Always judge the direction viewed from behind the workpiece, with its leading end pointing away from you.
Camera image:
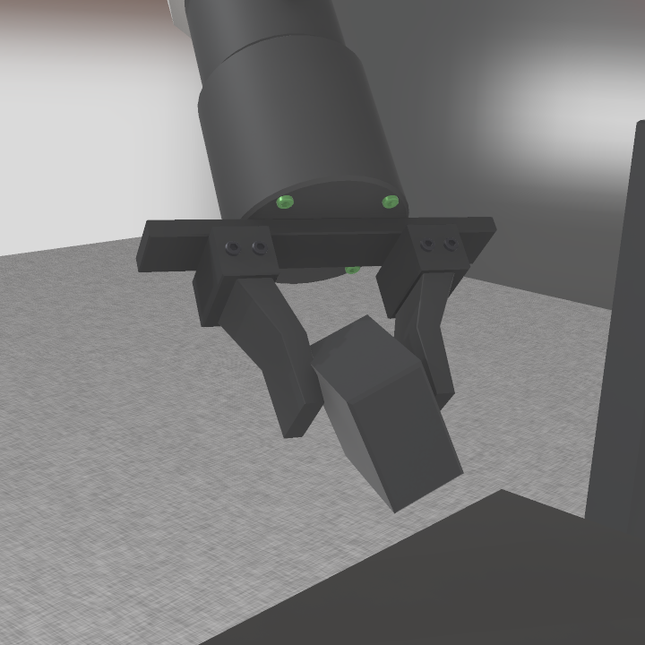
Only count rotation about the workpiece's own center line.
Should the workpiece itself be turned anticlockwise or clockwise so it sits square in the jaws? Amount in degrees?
anticlockwise, 27°
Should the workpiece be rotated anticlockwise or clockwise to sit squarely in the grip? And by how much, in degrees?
anticlockwise, 27°
